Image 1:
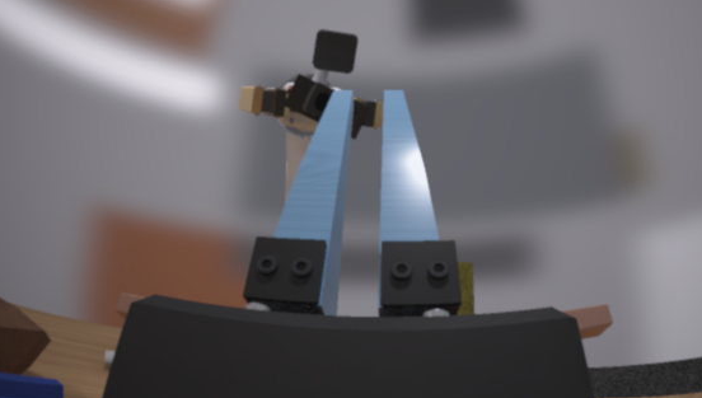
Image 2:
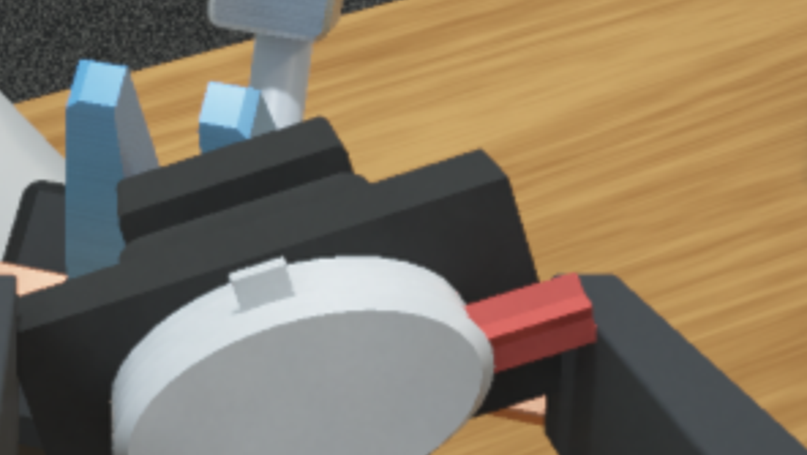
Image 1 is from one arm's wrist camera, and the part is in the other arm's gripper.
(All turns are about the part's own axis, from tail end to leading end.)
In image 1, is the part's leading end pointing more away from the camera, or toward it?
Toward
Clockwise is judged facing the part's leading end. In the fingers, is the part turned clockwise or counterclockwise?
Clockwise
